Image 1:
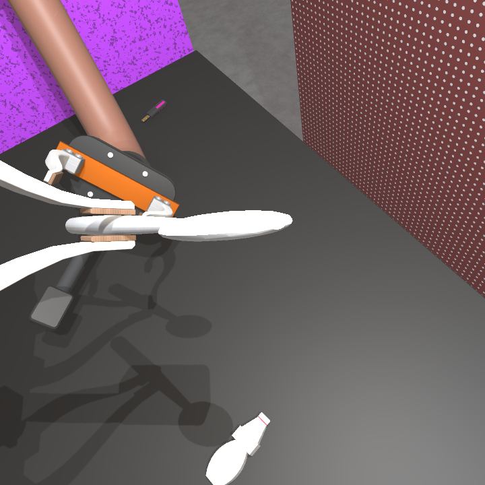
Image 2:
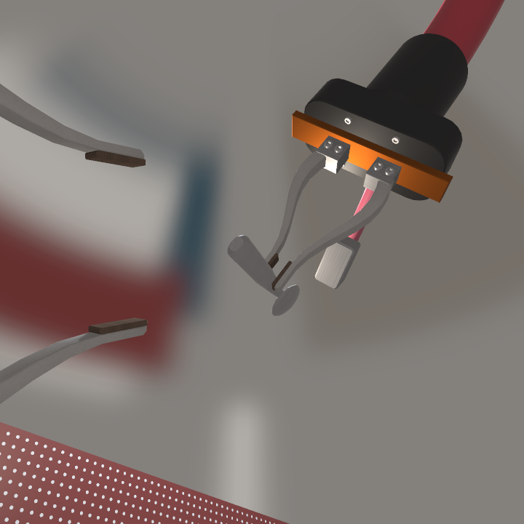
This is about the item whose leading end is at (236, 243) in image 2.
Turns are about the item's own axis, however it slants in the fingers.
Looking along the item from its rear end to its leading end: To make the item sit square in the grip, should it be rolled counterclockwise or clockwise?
clockwise
